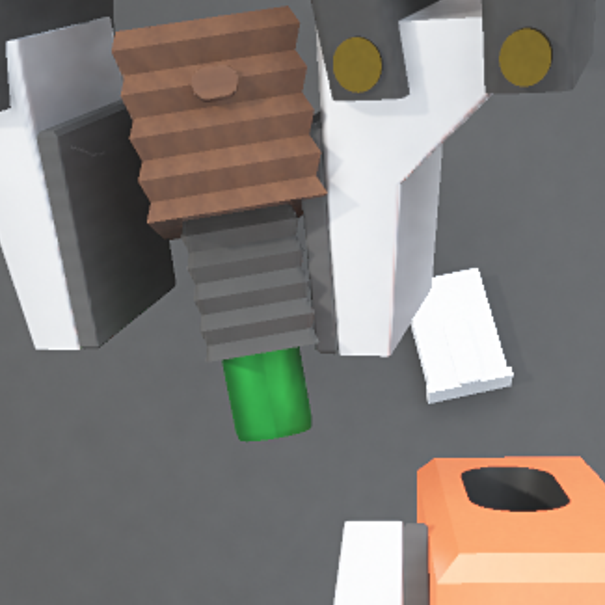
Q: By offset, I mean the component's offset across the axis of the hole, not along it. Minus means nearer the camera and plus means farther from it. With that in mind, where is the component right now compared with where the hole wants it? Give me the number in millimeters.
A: +15.9 mm
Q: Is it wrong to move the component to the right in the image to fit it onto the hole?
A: No
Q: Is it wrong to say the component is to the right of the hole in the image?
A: Yes
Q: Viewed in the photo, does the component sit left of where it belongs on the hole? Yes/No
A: Yes
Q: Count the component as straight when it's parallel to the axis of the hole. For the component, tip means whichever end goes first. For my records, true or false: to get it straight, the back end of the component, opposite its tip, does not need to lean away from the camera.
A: True
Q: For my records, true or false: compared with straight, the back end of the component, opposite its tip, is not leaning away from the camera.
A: False
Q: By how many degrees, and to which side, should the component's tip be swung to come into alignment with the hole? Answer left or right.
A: 9 degrees, left
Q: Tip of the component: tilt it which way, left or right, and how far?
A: 9° to the left
